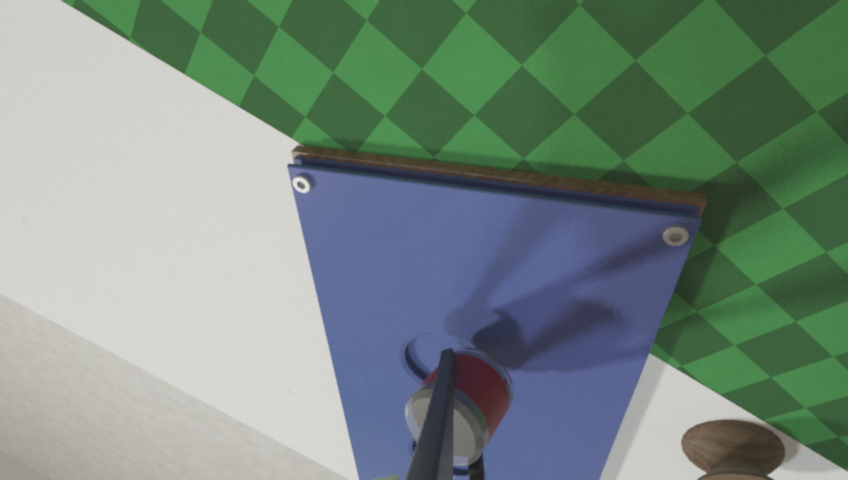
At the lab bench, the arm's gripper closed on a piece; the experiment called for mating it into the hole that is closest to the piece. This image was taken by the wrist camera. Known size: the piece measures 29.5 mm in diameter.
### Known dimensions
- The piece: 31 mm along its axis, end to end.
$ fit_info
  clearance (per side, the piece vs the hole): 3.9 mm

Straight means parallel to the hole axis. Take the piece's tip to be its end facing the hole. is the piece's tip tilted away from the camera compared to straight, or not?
yes
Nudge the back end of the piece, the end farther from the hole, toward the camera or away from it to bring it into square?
Away from it
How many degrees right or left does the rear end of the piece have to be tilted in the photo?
16° right.
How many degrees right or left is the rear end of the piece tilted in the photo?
16° left.
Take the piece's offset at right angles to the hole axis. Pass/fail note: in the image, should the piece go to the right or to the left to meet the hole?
To the left
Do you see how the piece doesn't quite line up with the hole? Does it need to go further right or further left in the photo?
It needs to go further left.
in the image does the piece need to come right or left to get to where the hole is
left
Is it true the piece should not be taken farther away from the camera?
No
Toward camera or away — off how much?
15 mm toward the camera.
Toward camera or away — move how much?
15 mm away from the camera.
